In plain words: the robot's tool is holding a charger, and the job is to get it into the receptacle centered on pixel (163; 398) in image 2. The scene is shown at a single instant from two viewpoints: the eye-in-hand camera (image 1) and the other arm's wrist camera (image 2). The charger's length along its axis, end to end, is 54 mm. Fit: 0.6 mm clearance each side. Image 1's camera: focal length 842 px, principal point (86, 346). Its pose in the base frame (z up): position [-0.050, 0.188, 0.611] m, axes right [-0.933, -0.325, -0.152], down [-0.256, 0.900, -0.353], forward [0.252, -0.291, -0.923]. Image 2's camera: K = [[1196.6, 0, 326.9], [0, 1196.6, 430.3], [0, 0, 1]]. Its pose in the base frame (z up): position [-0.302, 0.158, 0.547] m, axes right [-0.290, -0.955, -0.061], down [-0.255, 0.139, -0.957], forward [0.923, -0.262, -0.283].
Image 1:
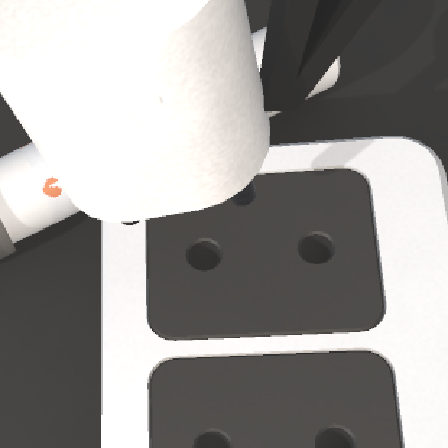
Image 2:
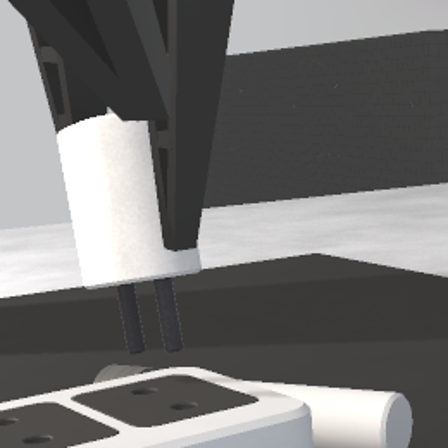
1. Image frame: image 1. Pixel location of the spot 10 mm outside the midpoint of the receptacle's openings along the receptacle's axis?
(262, 222)

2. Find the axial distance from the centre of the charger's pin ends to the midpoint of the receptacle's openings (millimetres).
8.0

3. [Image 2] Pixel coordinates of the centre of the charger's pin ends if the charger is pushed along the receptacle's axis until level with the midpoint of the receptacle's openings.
(158, 385)

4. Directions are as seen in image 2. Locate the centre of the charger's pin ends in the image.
(155, 352)

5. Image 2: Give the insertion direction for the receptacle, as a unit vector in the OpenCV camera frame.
[0.06, 0.96, 0.28]

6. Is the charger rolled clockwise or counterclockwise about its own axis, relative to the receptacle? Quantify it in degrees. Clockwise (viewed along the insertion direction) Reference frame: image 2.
1 deg counterclockwise

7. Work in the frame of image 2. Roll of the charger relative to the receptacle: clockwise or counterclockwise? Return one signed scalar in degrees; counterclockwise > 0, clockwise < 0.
1

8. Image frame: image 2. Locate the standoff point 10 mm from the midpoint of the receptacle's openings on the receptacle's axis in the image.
(159, 355)

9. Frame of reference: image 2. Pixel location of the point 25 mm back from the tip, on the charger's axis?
(137, 246)

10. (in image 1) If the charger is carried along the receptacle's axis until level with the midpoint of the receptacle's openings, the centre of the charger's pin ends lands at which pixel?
(188, 229)

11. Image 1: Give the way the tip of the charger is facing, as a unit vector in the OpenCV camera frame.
[0.31, 0.35, 0.88]

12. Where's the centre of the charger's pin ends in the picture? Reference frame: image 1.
(186, 206)

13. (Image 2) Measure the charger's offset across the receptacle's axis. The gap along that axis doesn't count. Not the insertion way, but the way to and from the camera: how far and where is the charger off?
13.1 mm too far from the camera

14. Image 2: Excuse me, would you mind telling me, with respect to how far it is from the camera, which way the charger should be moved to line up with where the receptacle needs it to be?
Nearer the camera

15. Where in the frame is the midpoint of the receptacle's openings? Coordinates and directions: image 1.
(259, 251)

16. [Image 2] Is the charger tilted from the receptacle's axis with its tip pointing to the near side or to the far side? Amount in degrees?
9 deg to the near side

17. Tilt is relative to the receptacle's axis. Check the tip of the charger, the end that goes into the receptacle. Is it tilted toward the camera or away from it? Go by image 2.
Toward the camera

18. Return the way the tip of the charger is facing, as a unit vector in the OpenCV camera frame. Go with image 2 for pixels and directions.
[0.15, 0.98, 0.15]

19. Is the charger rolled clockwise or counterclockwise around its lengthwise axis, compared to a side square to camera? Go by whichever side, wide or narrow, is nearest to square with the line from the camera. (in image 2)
counterclockwise
